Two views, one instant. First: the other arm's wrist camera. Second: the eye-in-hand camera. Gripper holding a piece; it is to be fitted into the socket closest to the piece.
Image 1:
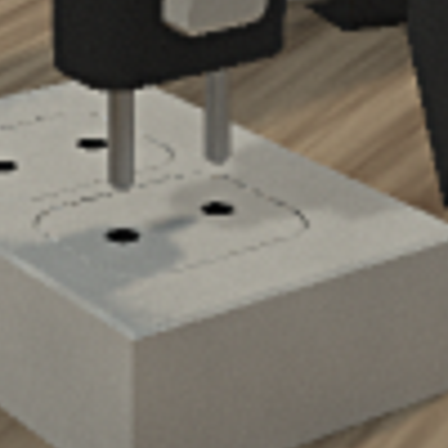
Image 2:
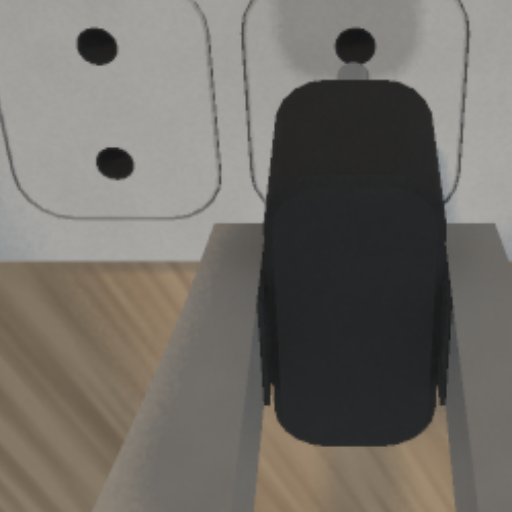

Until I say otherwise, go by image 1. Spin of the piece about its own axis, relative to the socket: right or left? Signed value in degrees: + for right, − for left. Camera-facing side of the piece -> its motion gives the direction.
0
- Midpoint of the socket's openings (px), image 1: (170,222)
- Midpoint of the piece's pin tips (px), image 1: (169,171)
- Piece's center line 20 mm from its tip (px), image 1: (170,52)
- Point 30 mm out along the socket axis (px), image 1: (171,44)
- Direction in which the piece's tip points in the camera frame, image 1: [0.00, 0.97, 0.26]
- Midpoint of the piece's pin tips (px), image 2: (353,137)
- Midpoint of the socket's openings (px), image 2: (355,107)
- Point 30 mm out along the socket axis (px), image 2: (355,224)
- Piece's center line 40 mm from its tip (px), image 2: (355,323)
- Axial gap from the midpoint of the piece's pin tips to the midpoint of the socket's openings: 8.6 mm
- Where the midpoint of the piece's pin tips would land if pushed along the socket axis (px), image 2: (353,108)
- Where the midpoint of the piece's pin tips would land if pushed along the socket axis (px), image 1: (168,221)
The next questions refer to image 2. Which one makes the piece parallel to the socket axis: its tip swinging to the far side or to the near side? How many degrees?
0°
